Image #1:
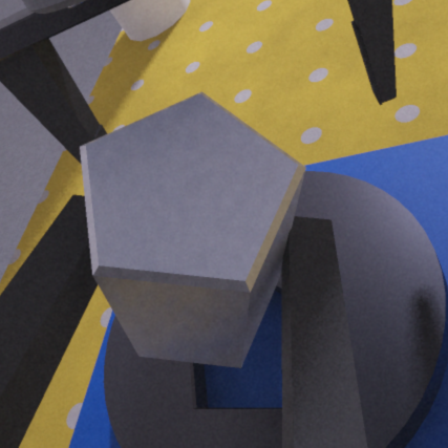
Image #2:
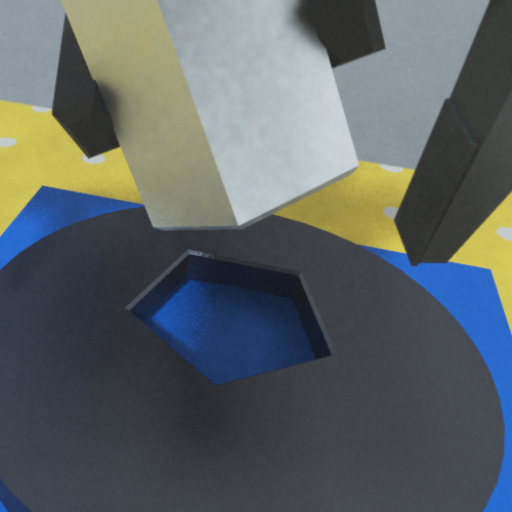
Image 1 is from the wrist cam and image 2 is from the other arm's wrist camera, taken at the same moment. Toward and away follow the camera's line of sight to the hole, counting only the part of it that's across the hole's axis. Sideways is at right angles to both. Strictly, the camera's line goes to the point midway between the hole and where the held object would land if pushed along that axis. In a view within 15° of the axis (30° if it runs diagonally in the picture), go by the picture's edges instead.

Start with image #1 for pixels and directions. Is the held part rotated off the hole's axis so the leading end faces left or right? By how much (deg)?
left, 11 deg

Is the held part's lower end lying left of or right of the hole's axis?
left

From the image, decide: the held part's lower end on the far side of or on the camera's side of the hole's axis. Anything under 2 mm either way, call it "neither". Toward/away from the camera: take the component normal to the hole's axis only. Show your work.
Image #1: leading end at (199, 296), hole at (247, 341)
Image #2: leading end at (254, 194), hole at (232, 308)
Let g be the gap along the axis, d the offset away from image #1's camera, and s the offset to the right in image #1
s ≈ -0.8 mm
In image #1 it looks 15.6 mm out along the axis: 0.61 g + 0.8 d = 15.6
In image #2 it looks 21.5 mm out along the axis: 0.77 g - 0.43 d - 0.46 s = 21.5
Solving: g = 26.9 mm, d = -1.0 mm
So: neither

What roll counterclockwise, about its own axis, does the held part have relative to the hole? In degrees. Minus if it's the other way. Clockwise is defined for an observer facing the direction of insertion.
1

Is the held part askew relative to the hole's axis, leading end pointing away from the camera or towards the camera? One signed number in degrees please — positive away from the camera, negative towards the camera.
29

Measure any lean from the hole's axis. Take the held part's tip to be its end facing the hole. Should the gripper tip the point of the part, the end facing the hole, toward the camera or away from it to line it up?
Toward the camera
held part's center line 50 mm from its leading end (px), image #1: (187, 195)
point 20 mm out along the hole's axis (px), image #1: (213, 305)
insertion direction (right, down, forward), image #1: [0.47, 0.61, 0.64]
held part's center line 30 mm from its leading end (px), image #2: (199, 32)
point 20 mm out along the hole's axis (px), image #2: (248, 228)
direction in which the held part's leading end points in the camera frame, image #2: [0.38, 0.87, 0.31]
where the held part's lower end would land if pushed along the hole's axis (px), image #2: (233, 305)
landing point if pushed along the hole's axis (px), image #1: (247, 345)
